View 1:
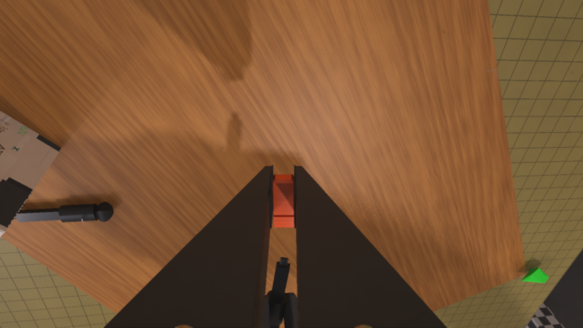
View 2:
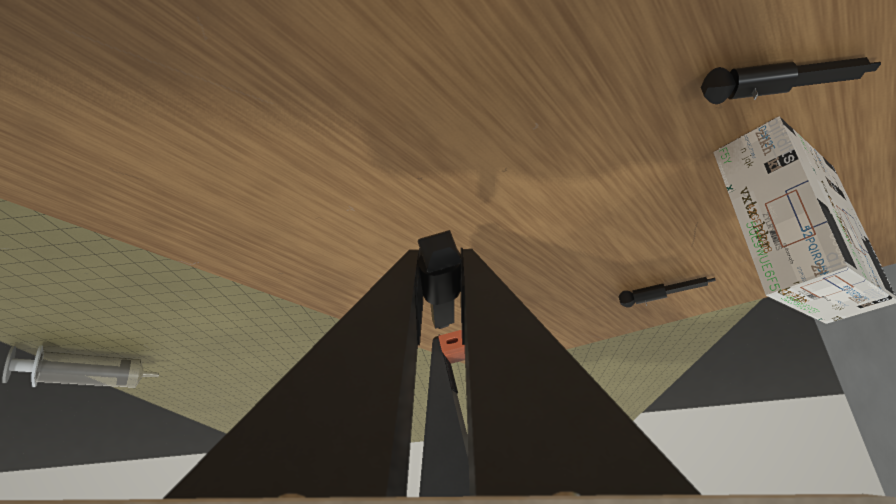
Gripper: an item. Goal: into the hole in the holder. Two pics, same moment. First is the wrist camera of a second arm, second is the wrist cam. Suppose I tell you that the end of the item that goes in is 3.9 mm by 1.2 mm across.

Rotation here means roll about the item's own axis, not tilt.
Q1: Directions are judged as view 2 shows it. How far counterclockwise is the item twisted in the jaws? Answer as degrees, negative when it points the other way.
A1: 18
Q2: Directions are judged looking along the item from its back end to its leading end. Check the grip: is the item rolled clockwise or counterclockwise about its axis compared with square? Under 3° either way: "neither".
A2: counterclockwise
